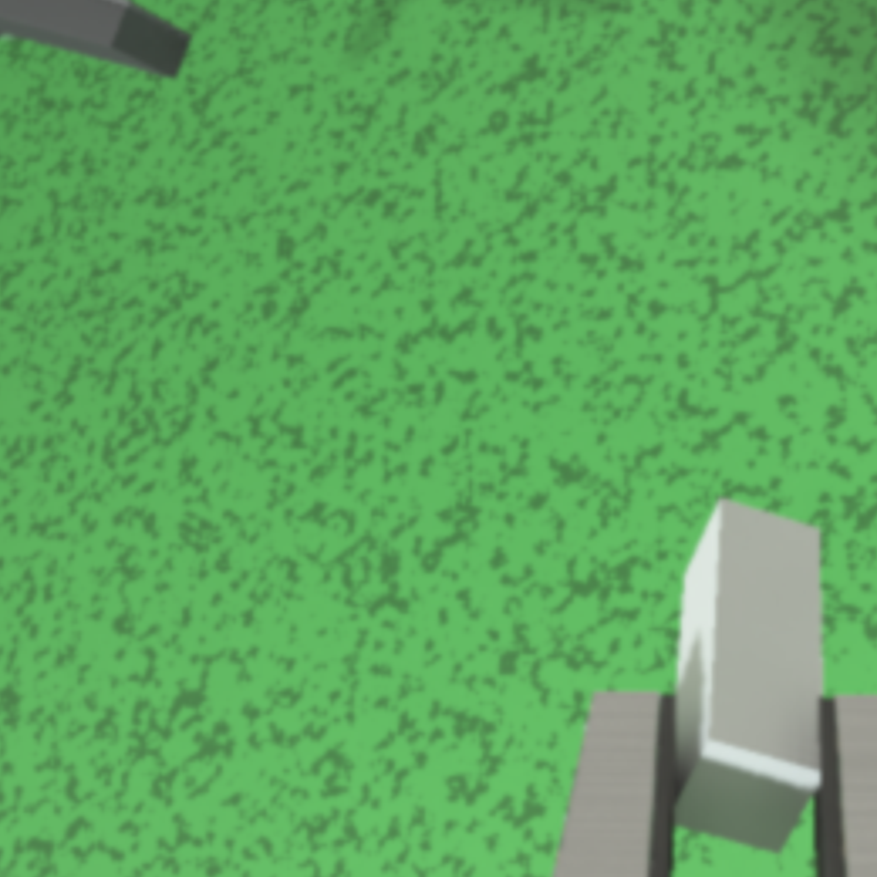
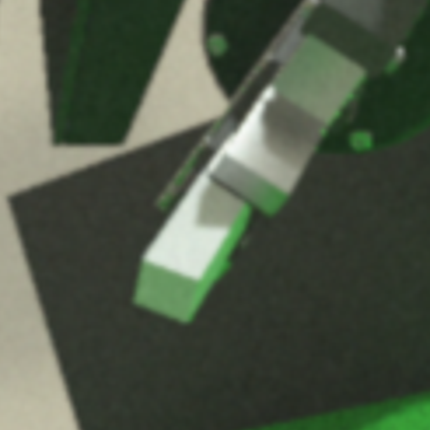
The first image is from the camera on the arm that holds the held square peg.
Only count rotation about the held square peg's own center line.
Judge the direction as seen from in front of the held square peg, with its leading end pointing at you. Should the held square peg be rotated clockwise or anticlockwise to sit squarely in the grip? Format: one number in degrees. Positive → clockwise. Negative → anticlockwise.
20
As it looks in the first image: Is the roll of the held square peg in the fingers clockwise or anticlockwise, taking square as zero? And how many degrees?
20° clockwise
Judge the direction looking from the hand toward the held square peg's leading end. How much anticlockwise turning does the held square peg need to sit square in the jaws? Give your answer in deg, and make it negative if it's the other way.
20
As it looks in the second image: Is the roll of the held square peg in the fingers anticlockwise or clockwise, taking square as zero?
Anticlockwise
